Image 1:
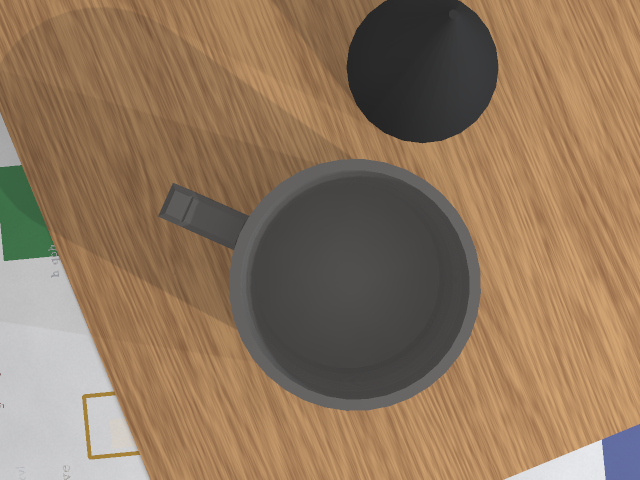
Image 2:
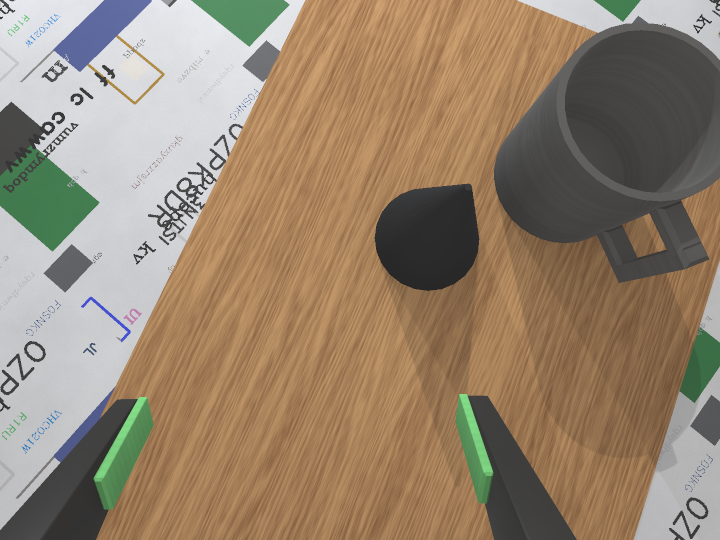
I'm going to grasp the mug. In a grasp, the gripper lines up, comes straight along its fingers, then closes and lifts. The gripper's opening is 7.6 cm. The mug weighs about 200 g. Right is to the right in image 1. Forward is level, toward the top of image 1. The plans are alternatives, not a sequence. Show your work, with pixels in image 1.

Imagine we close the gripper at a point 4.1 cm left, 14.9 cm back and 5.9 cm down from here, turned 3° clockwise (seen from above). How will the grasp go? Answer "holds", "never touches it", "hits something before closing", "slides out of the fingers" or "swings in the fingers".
Open fingertips: [185, 287] and [366, 123]
Their height above the table: 8.2 cm
Way in: clear.
The fingers overlap it by 0.3 cm from their tips.
They meet a corner or a slope.
That's too steep for friction to hold.
Answer: slides out of the fingers

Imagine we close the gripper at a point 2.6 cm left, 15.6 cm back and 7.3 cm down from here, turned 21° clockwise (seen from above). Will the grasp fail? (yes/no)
Open fingertips: [215, 277] and [428, 180]
Their height above the table: 6.7 cm
Way in: clear.
The fingers overlap it by 2.2 cm from their tips.
Width at the pads: 6.8 cm
Once gripped, the pads press on it about 10° from head-on.
Weight: about 200 g
Center of mass: [334, 272]
The pads can hold that.
Answer: no

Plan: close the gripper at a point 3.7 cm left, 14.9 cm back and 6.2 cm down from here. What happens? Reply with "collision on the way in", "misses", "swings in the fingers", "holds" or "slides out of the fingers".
Open fingertips: [204, 290] and [373, 118]
Their height above the table: 7.8 cm
Way in: clear.
The fingers overlap it by 0.8 cm from their tips.
They meet a corner or a slope.
That's too steep for friction to hold.
Answer: slides out of the fingers

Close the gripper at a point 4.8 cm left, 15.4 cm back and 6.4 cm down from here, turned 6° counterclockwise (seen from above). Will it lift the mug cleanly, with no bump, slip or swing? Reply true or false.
Open fingertips: [178, 316] and [326, 127]
Their height above the table: 7.6 cm
Way in: clear.
The fingers overlap it by 0.6 cm from their tips.
They only catch its edge, so the first finger pushes it aside.
Answer: false
